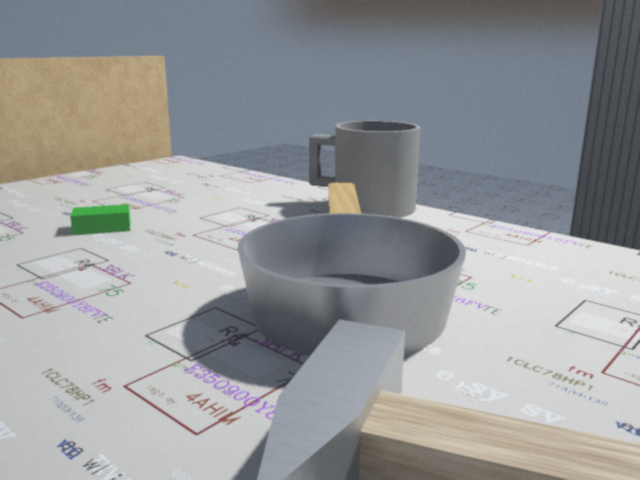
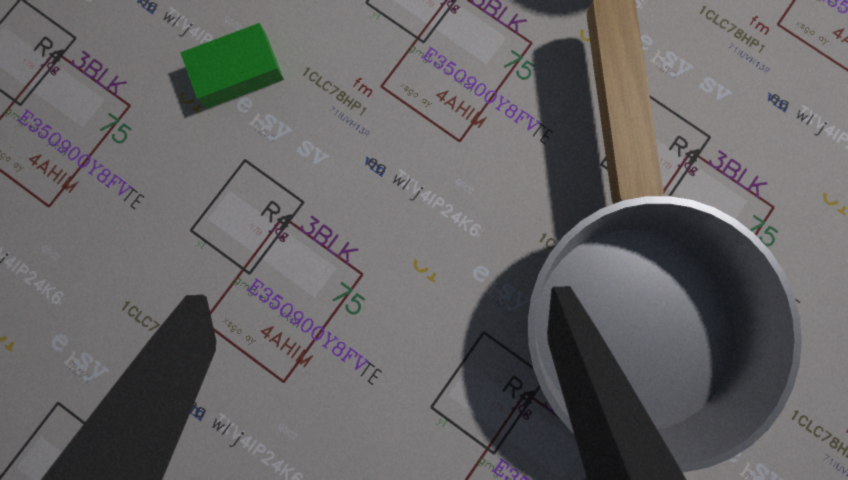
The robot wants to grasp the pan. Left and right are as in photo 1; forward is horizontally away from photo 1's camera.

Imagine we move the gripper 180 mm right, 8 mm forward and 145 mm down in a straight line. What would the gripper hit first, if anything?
Nothing
